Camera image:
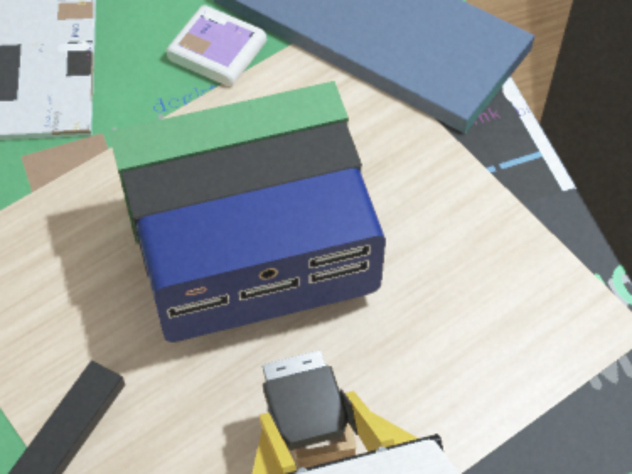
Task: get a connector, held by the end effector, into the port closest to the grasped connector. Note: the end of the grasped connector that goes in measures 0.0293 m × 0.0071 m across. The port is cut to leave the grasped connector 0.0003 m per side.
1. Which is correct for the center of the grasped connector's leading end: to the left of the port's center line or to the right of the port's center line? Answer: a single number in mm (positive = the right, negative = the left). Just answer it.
0.0

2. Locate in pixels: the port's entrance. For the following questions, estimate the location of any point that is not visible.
(269, 288)

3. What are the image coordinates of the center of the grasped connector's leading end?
(291, 360)

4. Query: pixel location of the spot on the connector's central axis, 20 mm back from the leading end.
(302, 396)

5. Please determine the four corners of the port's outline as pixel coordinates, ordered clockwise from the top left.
(239, 292), (298, 277), (298, 285), (240, 299)

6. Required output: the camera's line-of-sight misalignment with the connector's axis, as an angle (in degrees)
63

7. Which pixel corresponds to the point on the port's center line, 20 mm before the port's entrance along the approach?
(279, 322)

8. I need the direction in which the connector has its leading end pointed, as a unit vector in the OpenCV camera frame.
[-0.27, -0.85, 0.45]

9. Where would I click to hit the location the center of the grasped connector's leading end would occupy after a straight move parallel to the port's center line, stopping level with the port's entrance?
(269, 288)

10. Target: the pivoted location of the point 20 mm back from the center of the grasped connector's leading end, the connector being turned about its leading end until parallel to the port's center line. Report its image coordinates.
(302, 396)
